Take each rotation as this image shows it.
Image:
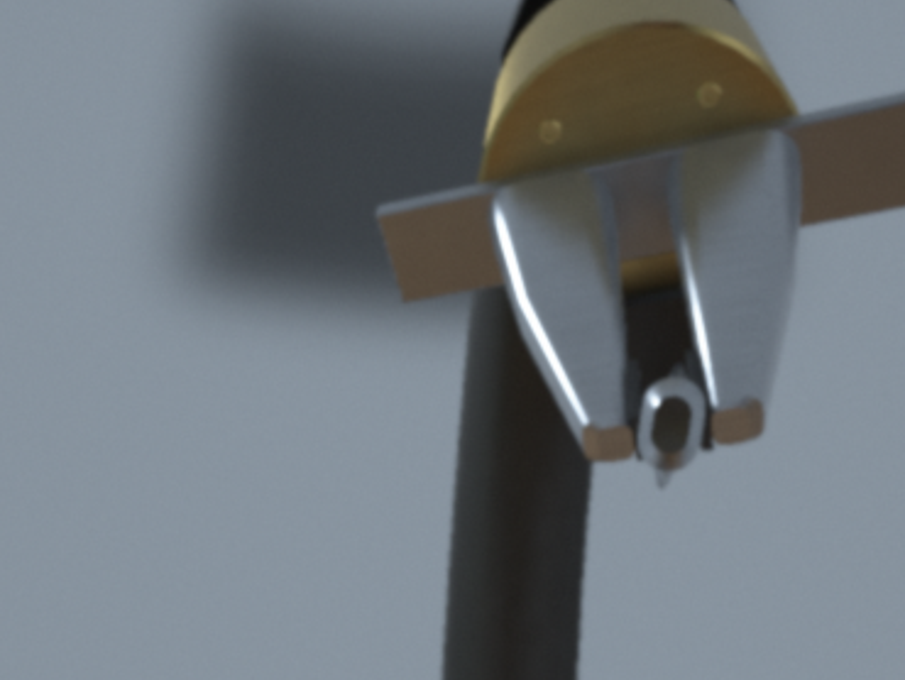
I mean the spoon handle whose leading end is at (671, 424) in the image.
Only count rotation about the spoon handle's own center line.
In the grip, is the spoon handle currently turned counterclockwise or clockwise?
Clockwise
